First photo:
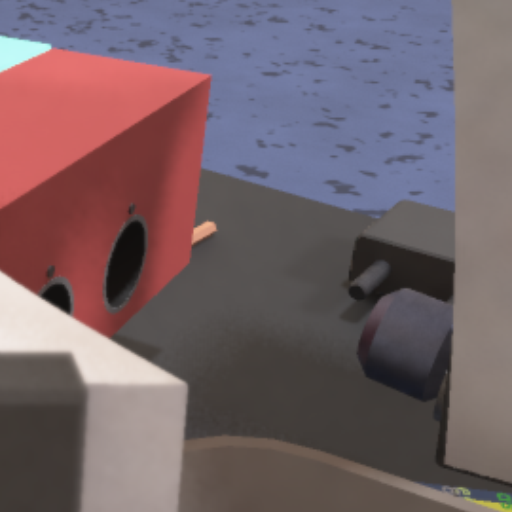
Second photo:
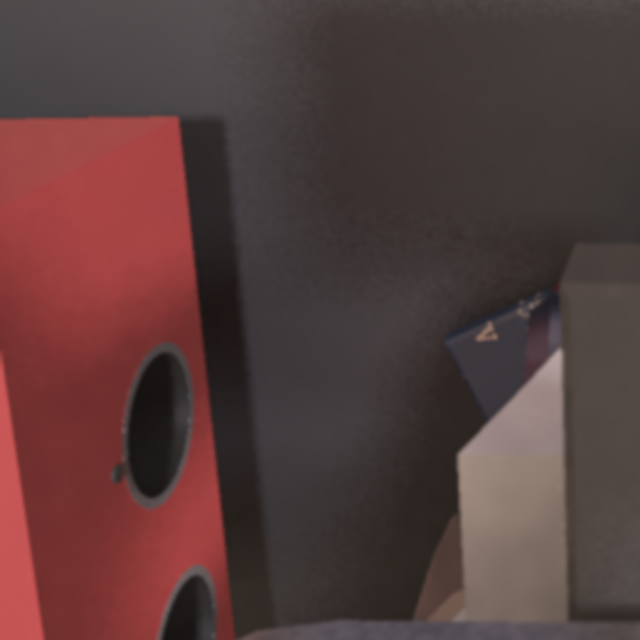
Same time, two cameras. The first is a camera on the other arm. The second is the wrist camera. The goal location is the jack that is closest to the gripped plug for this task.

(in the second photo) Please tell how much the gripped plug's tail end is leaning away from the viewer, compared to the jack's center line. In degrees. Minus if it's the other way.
7
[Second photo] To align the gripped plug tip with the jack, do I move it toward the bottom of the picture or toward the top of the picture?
down
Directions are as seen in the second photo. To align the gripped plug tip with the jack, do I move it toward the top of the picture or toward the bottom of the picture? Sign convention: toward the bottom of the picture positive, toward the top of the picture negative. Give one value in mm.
5.9
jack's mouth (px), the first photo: [125, 264]
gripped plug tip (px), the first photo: [372, 327]
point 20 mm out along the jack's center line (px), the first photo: [233, 294]
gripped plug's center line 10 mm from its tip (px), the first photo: [434, 352]
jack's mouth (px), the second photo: [160, 423]
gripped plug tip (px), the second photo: [525, 358]
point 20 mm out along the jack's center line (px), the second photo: [337, 417]
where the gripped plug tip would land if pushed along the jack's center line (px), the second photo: [161, 371]
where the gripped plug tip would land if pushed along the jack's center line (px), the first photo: [138, 261]
